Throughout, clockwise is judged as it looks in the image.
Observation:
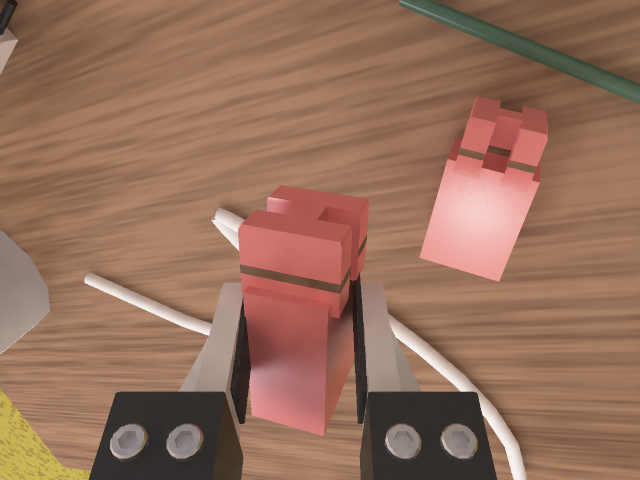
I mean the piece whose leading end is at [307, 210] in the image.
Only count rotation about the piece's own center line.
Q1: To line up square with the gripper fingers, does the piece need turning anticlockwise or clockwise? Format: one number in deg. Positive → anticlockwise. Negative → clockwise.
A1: 18
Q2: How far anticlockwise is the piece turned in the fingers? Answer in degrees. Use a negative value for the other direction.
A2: -18
